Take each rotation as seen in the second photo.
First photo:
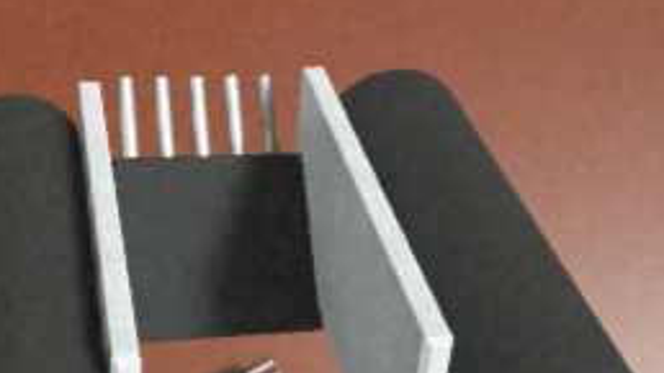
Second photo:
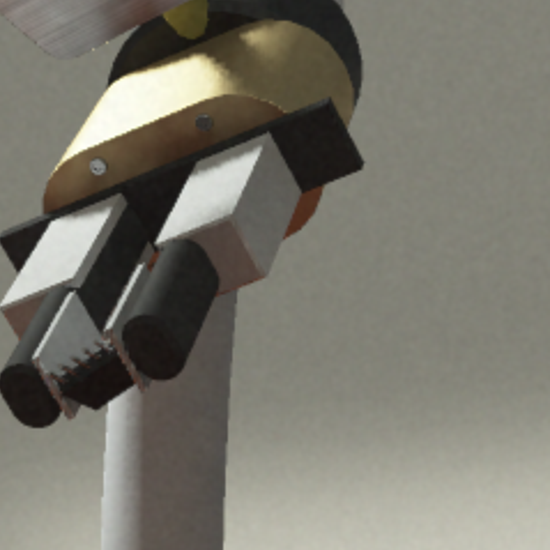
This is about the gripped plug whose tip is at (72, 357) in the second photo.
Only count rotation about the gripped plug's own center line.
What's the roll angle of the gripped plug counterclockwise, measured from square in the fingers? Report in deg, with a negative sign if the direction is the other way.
+14
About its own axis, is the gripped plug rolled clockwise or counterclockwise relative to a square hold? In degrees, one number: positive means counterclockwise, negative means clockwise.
+14
